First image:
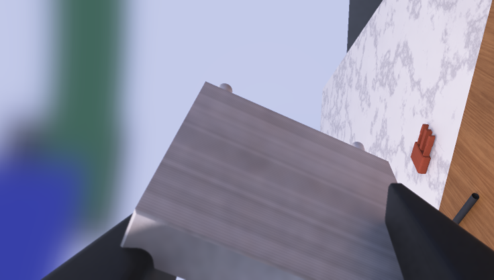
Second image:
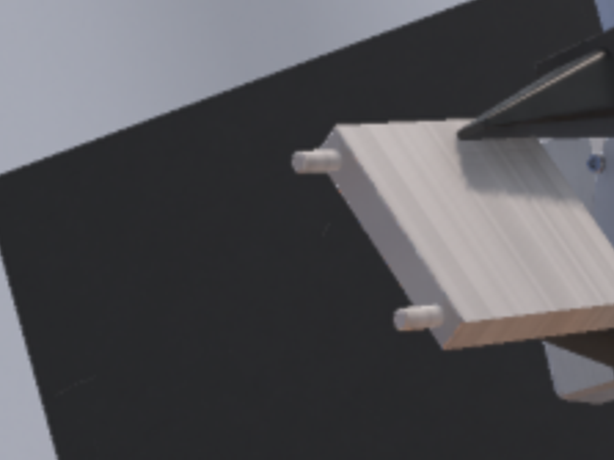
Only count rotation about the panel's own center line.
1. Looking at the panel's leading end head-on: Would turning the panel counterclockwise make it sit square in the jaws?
no

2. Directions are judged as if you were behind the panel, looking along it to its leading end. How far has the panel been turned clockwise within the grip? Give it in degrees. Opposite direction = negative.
25

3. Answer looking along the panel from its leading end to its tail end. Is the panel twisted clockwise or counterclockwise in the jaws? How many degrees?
25° counterclockwise

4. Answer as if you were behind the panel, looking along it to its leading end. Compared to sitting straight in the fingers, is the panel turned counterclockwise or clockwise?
clockwise
